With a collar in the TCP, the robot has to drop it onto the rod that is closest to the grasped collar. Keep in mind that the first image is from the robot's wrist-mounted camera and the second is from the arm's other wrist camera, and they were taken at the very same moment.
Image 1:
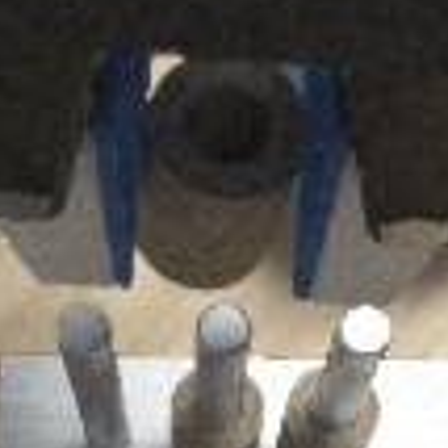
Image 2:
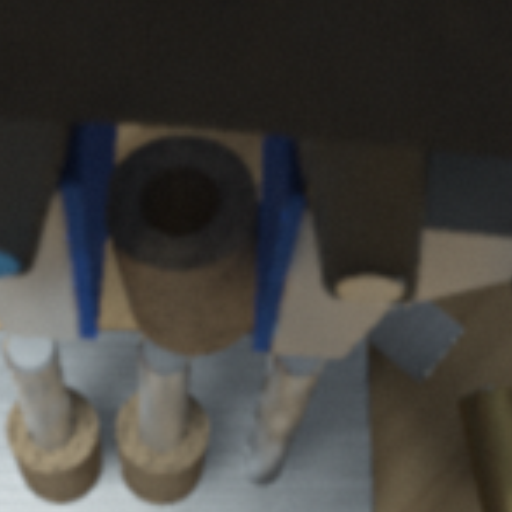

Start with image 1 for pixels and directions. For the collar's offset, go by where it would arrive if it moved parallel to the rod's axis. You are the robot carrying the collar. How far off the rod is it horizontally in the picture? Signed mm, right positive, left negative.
-2.9 mm
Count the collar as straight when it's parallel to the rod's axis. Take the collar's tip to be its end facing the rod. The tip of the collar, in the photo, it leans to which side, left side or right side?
left
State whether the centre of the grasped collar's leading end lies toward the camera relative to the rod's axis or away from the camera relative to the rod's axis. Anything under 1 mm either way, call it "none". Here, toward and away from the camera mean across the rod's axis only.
away
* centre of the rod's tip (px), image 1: (224, 327)
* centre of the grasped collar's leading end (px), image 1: (201, 227)
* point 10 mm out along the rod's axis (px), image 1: (227, 294)
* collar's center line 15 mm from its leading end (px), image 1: (221, 153)
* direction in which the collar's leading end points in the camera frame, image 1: [-0.13, 0.25, 0.96]
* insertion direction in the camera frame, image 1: [-0.03, 0.25, 0.97]
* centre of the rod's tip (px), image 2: (165, 348)
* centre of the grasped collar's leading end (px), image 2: (195, 295)
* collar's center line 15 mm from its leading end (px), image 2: (184, 226)
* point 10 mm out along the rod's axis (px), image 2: (166, 315)
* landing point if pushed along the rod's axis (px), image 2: (189, 368)
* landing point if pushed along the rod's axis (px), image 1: (199, 307)
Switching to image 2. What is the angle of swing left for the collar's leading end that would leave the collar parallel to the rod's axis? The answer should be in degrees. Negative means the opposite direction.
6
